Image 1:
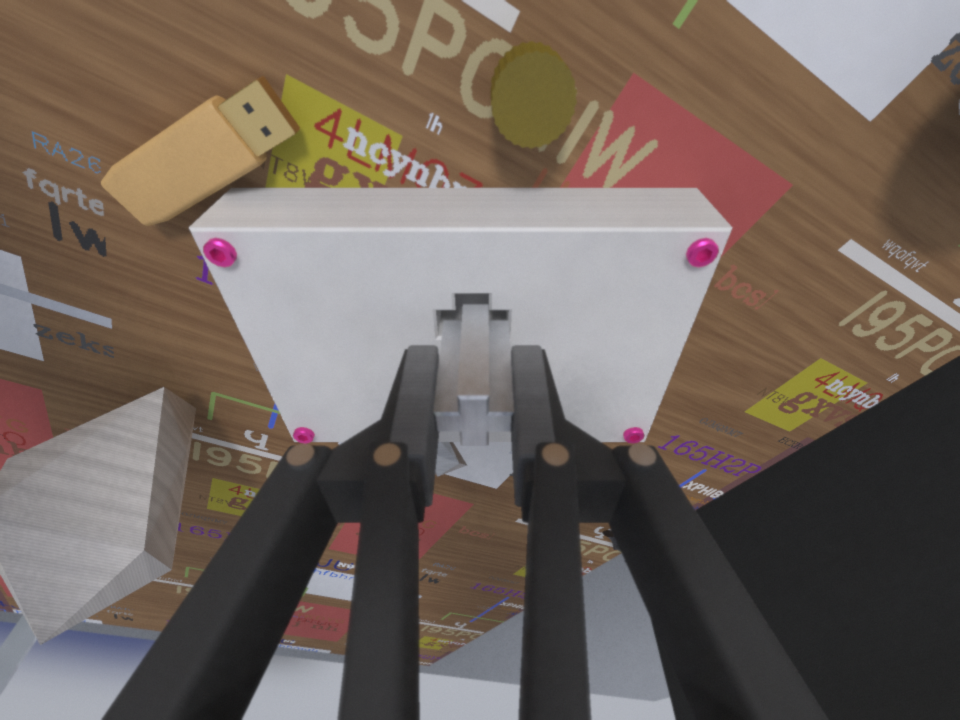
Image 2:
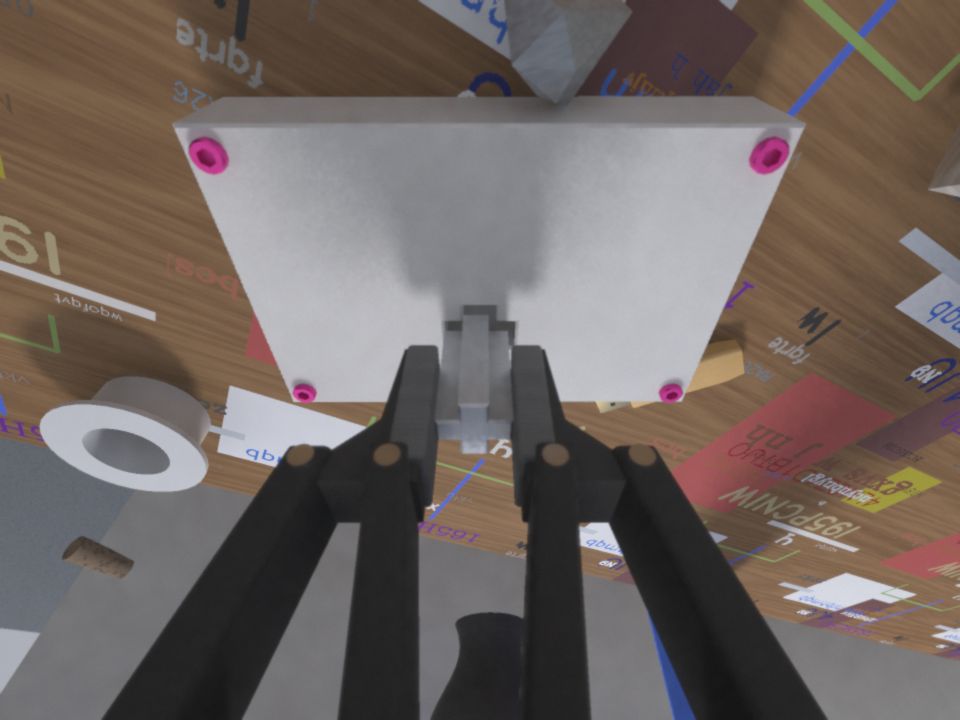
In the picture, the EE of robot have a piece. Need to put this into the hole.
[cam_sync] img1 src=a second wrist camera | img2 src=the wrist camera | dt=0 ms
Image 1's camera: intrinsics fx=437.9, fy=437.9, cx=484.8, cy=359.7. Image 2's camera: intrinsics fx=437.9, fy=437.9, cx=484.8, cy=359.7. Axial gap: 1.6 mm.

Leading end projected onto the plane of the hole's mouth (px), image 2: (476, 335)
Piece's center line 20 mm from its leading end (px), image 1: (474, 383)
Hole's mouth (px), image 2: (480, 335)
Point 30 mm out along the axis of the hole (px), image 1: (469, 411)
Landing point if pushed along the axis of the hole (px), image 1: (476, 325)
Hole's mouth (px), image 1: (472, 325)
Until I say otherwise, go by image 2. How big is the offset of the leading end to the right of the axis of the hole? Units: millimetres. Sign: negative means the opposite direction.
-1
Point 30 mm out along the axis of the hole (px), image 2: (478, 420)
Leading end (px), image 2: (476, 338)
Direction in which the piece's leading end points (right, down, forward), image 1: [0.00, -0.69, 0.73]
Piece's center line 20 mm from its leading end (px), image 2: (475, 392)
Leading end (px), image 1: (476, 328)
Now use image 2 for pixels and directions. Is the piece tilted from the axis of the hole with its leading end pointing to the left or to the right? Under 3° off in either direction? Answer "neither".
neither
